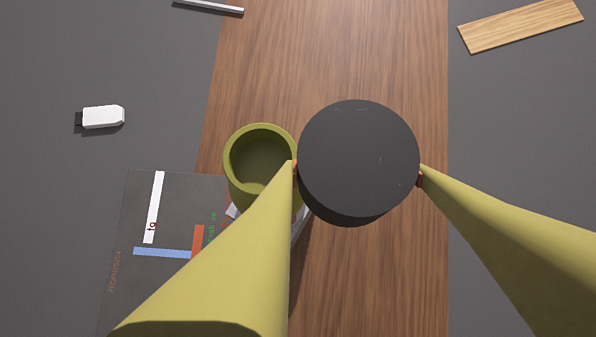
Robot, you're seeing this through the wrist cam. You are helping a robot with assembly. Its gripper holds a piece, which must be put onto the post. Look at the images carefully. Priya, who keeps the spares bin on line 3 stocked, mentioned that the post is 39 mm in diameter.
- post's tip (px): (260, 157)
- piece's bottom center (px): (347, 176)
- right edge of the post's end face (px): (297, 158)
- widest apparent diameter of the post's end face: 74 px
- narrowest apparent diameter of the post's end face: 70 px
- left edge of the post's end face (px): (223, 157)
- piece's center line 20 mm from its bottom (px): (354, 164)
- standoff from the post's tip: 22.2 mm
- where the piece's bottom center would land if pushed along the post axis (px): (341, 188)

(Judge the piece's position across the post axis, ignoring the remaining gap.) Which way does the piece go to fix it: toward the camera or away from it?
Away from the camera, 14.5 mm.

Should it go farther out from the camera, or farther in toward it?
Farther out from the camera, 14.5 mm.

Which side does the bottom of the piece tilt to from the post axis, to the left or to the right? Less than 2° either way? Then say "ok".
ok

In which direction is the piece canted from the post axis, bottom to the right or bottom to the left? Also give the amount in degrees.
0°
